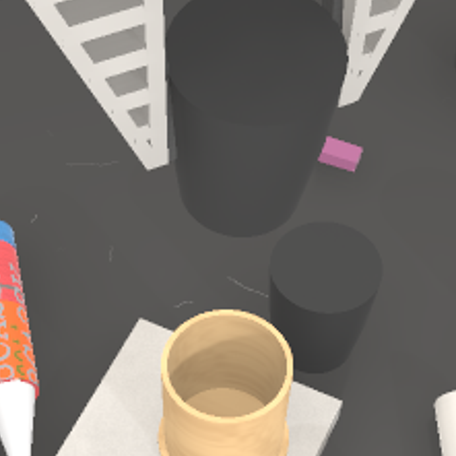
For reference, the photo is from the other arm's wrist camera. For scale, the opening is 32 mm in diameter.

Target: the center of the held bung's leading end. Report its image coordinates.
(240, 185)

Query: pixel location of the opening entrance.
(227, 364)

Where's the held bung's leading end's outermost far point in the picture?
(242, 135)

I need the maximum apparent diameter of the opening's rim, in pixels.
120

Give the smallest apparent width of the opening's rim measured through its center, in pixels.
102

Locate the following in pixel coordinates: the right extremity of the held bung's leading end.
(301, 189)

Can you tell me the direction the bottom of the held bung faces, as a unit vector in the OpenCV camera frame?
[-0.03, 0.39, 0.92]

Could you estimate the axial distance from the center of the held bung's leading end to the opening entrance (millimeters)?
64.4

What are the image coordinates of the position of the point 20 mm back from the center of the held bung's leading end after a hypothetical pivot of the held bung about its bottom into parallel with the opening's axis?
(243, 117)

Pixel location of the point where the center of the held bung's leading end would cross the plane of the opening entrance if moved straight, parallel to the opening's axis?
(231, 346)

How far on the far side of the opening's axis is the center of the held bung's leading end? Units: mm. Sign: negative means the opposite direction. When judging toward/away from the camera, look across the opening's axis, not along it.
5.7

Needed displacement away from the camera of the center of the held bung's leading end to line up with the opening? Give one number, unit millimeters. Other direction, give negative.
-5.7

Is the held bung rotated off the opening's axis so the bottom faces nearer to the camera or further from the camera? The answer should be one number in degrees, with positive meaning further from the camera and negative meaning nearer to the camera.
5

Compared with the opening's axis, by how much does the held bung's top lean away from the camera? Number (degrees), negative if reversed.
-5
